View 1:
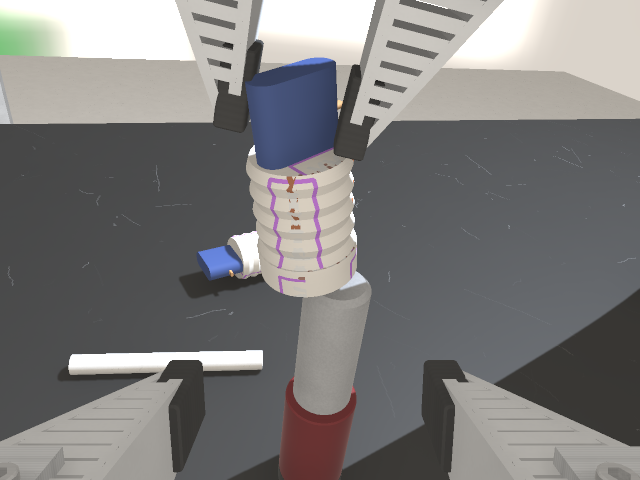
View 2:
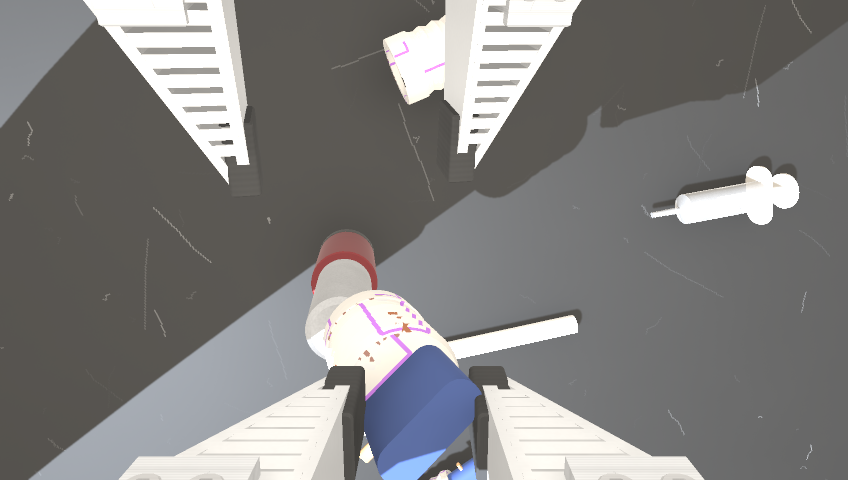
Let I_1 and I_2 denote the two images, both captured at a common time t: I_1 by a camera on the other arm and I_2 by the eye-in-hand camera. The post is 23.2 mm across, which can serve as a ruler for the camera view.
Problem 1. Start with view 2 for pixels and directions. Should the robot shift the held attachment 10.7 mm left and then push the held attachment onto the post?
Not yet. Swing the held attachment's tail end 8.7 degrees left and 5.0 degrees farther from the camera, pivoting on its leading end. Then make that move, and slide it straight on.
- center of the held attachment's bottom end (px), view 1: [309, 264]
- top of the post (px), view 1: [338, 282]
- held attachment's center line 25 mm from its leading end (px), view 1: [303, 201]
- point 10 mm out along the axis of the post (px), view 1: [342, 258]
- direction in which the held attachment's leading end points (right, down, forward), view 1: [0.06, 0.80, 0.60]
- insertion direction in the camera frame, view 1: [-0.10, 0.84, 0.54]
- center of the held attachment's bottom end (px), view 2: [373, 338]
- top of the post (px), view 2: [340, 332]
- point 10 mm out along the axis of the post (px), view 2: [339, 344]
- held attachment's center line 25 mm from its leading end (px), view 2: [389, 365]
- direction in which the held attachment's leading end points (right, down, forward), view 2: [-0.28, -0.11, 0.95]
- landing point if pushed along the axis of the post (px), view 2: [372, 332]
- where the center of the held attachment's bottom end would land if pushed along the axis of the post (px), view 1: [307, 277]
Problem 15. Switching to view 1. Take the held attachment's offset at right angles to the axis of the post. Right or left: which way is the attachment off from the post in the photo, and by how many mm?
Left, 10.7 mm
